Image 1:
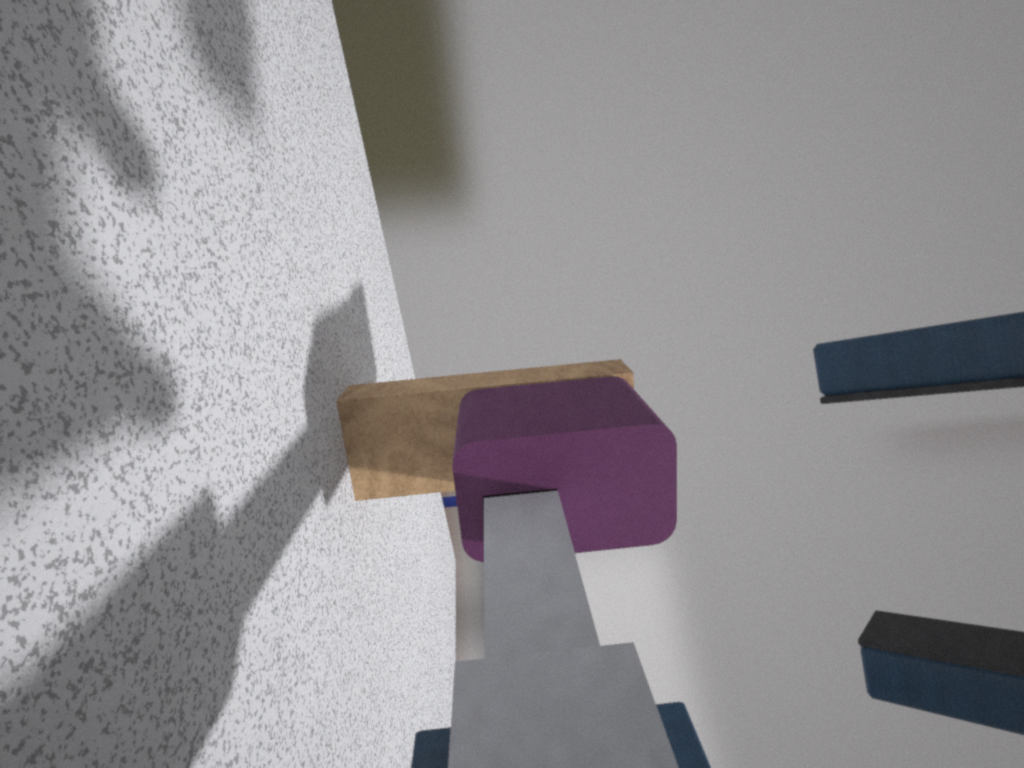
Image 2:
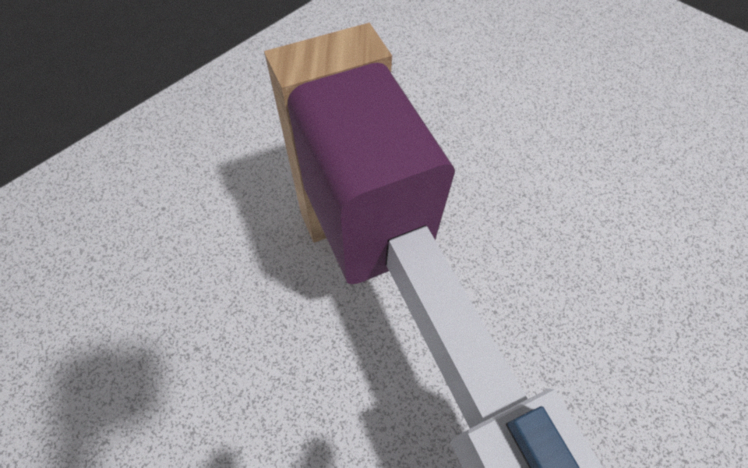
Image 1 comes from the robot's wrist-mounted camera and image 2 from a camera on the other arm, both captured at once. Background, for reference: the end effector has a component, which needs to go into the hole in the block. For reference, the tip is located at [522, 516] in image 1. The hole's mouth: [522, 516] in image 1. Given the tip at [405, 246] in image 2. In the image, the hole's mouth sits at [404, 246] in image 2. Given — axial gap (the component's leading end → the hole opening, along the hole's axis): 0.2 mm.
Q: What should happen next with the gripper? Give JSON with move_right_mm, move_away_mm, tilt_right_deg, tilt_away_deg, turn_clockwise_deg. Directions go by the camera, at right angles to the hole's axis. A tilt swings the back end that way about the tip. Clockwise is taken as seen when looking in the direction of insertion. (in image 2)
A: {"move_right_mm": -0.2, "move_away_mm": 0.1, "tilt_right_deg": 0, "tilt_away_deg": 0, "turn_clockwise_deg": 0}

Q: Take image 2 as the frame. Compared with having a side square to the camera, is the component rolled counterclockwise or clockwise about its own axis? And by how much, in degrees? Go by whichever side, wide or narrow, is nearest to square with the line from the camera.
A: clockwise, 17°
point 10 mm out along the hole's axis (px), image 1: [524, 535]
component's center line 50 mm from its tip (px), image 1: [540, 650]
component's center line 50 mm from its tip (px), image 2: [473, 371]
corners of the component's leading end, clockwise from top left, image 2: [390, 239], [424, 226], [418, 251], [387, 263]
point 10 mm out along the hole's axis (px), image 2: [416, 268]
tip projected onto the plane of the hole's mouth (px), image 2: [405, 245]
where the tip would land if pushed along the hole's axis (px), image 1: [522, 516]
